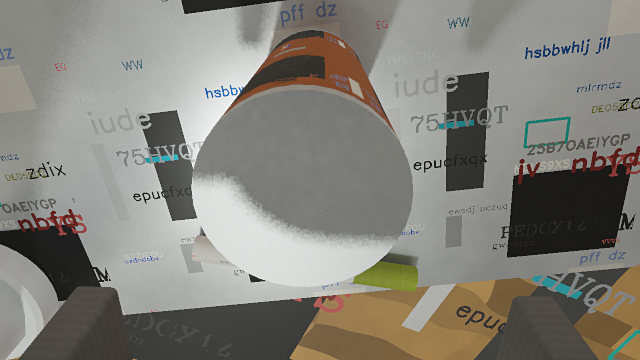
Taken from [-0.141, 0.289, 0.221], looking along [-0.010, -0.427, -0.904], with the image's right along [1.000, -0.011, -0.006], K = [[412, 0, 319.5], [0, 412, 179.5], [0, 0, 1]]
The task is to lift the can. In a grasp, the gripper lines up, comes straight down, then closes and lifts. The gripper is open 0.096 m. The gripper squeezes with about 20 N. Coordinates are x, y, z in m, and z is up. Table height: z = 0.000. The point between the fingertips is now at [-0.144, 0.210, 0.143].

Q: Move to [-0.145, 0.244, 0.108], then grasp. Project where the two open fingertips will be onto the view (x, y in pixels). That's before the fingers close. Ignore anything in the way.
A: [149, 150] and [474, 157]

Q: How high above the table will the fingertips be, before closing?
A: 0.108 m

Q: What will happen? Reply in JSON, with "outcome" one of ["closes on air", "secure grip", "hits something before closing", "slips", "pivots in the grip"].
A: {"outcome": "secure grip"}

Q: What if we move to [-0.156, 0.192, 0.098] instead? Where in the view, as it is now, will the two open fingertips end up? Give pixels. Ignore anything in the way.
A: [154, 271] and [413, 276]

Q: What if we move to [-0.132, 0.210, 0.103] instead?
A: [211, 239] and [492, 245]
